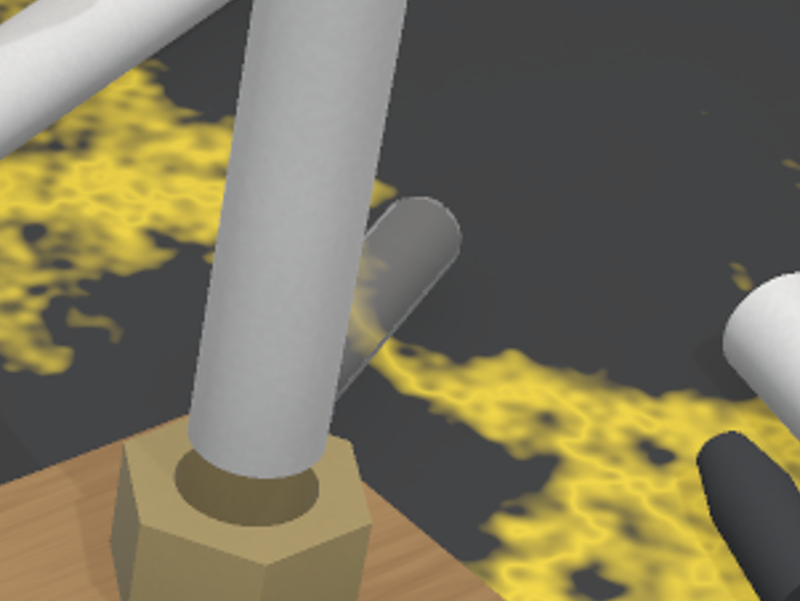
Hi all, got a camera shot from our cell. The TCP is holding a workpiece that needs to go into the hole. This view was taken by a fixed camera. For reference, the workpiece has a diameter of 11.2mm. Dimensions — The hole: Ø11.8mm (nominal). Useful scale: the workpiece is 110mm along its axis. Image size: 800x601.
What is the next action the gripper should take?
It's lined up and straight, so guide it straight in.

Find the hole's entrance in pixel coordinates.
(246, 482)

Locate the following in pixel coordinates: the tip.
(256, 435)

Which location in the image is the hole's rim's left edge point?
(174, 471)

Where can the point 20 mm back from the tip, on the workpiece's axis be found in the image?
(291, 230)

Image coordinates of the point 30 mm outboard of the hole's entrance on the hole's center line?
(297, 172)

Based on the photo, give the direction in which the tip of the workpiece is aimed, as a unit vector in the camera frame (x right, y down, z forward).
[-0.01, 0.72, 0.70]

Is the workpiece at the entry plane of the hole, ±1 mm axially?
no

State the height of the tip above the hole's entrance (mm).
5

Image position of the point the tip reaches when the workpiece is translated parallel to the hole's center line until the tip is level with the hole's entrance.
(249, 483)

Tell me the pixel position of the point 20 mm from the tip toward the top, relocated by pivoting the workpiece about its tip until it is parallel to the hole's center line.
(290, 229)
